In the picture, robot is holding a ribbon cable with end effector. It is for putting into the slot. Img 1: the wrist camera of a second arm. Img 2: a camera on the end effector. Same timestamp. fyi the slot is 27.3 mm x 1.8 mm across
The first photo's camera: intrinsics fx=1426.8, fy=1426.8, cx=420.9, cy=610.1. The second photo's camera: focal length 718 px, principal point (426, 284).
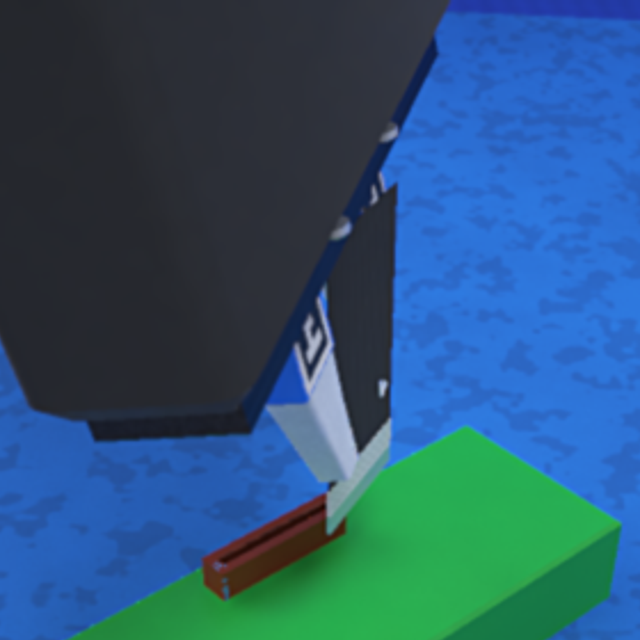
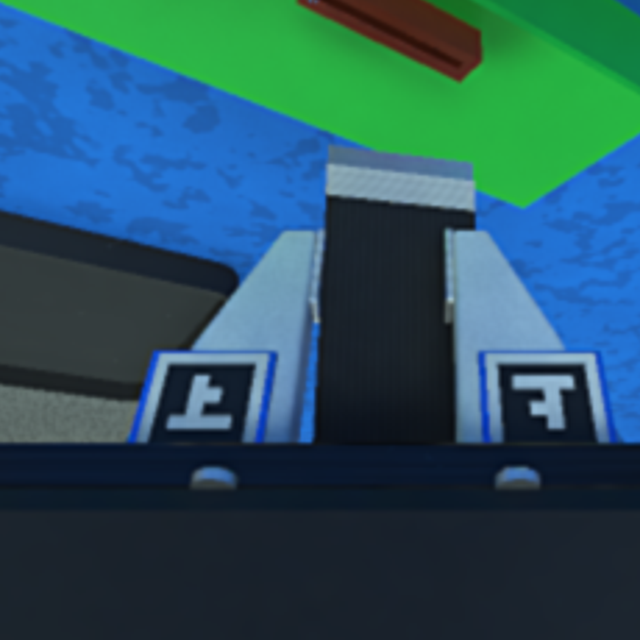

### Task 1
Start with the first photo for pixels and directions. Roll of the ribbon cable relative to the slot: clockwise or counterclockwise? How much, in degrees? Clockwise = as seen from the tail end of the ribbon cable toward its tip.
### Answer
counterclockwise, 22°
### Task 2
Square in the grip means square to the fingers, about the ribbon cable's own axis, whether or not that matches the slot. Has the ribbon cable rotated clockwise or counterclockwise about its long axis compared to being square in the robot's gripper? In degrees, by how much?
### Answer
clockwise, 13°
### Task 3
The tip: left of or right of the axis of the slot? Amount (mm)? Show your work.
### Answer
Tip at (359, 495), slot at (275, 531)
Gap along the axis ≈ 11.9 mm
Pushed straight in, it lands at (358, 542)
Its miss has a component of 82.8 px right
Scale that way ≈ 5.03 px/mm
Offset = 82.8 / 5.03 = 16.5 mm
Answer: right, 16.5 mm
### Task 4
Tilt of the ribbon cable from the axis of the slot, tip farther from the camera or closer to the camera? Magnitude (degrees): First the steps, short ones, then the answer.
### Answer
Tip at (359, 495)
50 mm back along its center line: (362, 262)
If it were straight, that would be at (362, 263)
The difference has a component of 1.1 px farther from the camera
At about 2.98 px/mm, that's 1.1 / 2.98 = 0.4 mm
Its tail end leans asin(0.4 / 50) = 0° that way
Answer: 0°
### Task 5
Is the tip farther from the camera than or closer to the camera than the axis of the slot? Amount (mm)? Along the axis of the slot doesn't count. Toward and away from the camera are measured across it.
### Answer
closer, 3.5 mm
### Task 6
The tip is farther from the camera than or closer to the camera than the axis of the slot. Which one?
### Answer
closer
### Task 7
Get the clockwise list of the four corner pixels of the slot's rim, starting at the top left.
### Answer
(218, 558), (324, 501), (330, 506), (224, 563)
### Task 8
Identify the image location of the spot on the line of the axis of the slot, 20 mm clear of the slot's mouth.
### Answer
(272, 450)
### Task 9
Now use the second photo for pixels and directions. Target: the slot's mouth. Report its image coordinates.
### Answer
(394, 34)
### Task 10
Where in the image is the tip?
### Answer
(401, 155)
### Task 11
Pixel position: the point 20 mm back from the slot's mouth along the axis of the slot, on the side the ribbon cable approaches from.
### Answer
(392, 133)
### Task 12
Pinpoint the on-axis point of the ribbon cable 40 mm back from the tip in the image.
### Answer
(401, 369)
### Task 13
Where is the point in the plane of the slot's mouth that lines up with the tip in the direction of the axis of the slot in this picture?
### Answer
(402, 101)
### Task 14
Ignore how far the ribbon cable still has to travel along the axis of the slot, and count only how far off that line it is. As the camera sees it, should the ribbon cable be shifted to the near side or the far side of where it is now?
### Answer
the near side
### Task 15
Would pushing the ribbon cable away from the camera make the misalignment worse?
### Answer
Yes
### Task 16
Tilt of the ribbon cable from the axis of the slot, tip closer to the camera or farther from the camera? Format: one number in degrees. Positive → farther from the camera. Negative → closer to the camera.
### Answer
0
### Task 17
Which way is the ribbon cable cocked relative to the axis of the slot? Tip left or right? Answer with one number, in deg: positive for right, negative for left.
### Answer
0
